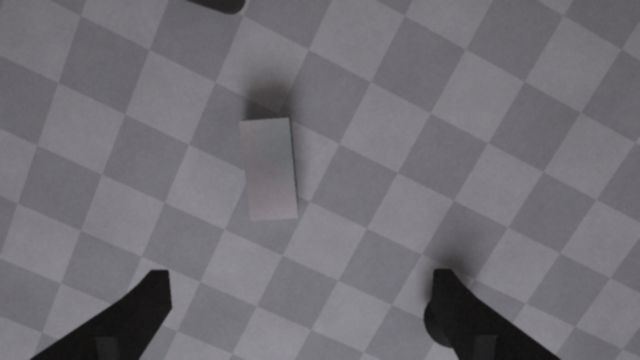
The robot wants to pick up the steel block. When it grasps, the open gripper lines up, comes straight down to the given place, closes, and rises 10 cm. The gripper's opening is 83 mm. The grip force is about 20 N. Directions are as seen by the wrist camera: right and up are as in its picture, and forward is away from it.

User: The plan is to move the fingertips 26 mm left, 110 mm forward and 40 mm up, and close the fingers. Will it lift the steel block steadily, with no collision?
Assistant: Yes.

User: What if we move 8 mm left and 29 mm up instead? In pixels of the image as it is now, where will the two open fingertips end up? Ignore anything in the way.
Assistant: (145, 199) and (405, 199)

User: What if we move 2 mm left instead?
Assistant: (165, 289) and (425, 288)

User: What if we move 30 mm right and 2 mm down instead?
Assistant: (267, 294) and (526, 293)

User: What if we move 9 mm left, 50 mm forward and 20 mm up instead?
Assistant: (193, 213) and (378, 213)

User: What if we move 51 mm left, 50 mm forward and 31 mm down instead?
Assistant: (101, 326) and (286, 325)

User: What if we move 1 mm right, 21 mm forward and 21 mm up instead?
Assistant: (196, 216) and (418, 216)

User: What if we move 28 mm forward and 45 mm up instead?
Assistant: (199, 153) and (410, 153)

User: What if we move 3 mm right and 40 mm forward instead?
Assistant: (215, 262) and (411, 262)
